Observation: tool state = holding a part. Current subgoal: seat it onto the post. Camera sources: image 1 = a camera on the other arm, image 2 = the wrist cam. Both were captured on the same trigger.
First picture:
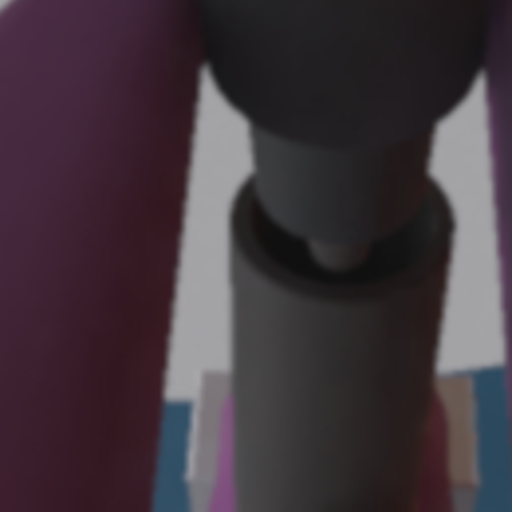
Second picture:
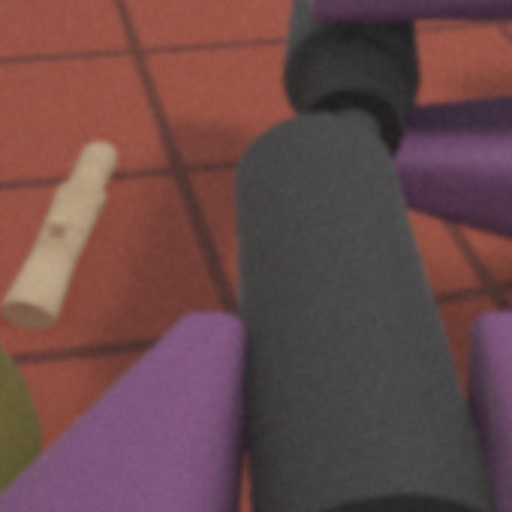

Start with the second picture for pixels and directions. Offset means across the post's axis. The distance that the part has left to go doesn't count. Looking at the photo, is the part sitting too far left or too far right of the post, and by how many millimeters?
Too far left, 4 mm
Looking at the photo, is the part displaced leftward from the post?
Yes
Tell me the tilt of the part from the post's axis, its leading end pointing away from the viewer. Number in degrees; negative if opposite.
1.7
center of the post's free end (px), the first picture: (339, 248)
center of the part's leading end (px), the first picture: (342, 217)
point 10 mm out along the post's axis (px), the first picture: (338, 312)
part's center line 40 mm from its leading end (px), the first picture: (327, 469)
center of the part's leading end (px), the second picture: (314, 184)
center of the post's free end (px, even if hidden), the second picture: (351, 176)
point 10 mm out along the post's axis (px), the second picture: (350, 224)
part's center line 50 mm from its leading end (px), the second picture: (371, 504)
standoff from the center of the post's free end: 1 mm
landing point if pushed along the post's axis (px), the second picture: (315, 177)
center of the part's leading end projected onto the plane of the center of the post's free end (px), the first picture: (342, 207)
